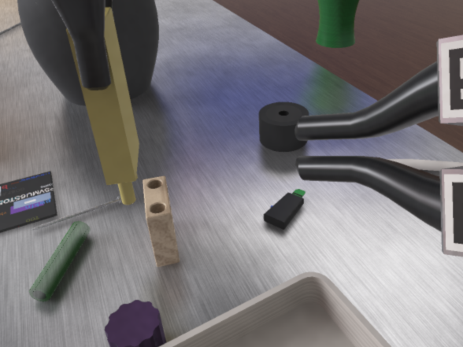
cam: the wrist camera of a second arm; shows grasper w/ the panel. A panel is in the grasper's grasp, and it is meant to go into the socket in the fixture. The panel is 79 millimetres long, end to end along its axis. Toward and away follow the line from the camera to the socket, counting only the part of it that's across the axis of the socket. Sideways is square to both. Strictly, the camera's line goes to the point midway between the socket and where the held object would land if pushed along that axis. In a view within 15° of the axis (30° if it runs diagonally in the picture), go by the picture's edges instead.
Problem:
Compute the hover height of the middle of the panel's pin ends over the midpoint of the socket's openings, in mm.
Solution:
5 mm

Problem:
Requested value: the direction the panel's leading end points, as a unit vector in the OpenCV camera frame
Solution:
[0.04, 0.88, 0.48]

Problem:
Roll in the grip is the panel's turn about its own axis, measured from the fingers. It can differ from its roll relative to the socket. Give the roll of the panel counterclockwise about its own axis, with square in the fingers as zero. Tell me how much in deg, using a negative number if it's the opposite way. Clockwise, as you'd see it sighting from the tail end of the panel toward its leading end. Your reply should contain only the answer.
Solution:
-0.8

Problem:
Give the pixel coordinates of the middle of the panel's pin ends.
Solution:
(130, 190)

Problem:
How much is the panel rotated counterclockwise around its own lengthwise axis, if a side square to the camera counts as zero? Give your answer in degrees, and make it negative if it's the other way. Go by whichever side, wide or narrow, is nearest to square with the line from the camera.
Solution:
-9.9

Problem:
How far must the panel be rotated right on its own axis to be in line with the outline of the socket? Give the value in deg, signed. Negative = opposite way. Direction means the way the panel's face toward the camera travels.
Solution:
3.9

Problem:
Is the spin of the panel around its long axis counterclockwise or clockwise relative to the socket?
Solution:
Clockwise

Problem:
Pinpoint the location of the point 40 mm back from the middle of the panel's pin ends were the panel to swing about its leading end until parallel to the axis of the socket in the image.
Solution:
(112, 113)

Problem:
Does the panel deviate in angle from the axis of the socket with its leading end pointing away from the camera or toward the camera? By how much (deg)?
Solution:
Toward, 3.8 degrees

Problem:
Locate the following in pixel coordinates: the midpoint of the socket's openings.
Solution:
(156, 195)

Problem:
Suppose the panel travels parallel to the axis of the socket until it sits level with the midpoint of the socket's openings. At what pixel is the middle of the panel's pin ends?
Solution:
(132, 198)
